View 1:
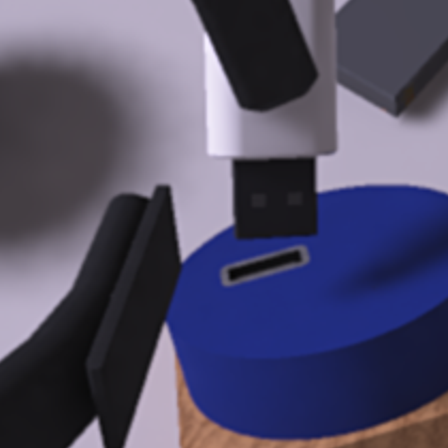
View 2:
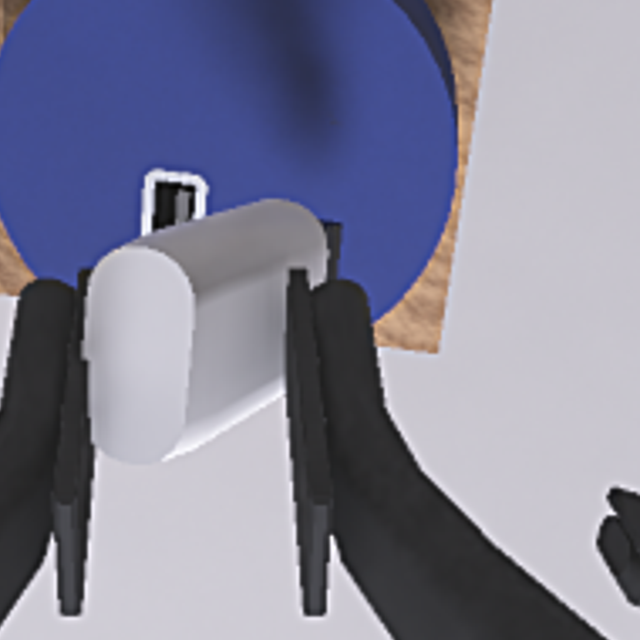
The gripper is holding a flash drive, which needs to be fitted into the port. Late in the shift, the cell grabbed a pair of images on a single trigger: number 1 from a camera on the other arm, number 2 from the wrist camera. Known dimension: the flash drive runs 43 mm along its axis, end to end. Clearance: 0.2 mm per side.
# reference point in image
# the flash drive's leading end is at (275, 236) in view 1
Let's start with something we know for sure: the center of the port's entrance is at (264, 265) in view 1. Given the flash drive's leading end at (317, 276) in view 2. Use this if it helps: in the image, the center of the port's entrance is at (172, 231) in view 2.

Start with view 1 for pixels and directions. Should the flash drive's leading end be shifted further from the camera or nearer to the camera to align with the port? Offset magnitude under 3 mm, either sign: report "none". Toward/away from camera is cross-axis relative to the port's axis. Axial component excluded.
further
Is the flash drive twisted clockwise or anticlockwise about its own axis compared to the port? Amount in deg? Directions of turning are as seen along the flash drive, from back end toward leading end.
3.5° anticlockwise
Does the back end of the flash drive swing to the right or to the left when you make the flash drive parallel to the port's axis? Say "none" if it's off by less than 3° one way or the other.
left
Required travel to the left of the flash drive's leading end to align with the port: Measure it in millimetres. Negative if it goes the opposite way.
2.8
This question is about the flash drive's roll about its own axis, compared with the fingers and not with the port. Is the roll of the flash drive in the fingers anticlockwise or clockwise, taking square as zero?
clockwise
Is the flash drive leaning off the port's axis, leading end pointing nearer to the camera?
yes
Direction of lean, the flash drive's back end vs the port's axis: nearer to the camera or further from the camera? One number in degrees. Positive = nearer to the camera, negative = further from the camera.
-17.1
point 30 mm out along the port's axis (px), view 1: (218, 99)
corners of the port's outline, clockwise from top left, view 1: (227, 269), (299, 249), (303, 261), (229, 282)
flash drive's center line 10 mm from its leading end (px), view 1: (274, 168)
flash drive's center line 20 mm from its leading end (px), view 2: (244, 308)
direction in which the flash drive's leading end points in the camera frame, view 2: [0.41, -0.11, 0.91]
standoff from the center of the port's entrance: 13.3 mm
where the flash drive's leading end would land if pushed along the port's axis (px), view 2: (327, 225)
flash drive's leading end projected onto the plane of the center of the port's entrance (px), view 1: (296, 311)
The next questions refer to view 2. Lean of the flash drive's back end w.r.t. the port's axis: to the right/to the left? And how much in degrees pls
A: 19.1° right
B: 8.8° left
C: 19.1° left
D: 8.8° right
C
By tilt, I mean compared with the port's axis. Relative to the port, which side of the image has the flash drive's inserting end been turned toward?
Right
